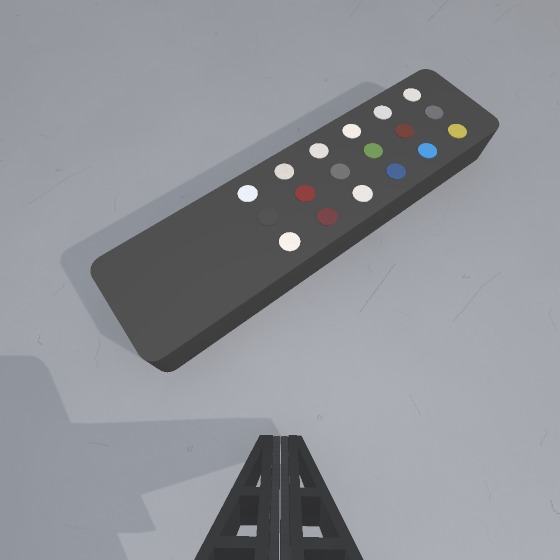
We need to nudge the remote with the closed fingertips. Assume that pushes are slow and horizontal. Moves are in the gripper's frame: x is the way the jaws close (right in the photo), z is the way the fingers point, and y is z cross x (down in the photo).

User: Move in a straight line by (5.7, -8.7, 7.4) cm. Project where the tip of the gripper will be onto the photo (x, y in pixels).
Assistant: (423, 144)

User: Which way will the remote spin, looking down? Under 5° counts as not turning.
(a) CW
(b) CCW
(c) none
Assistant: b

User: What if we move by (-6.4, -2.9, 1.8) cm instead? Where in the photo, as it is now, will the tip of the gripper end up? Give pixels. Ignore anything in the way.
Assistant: (76, 327)
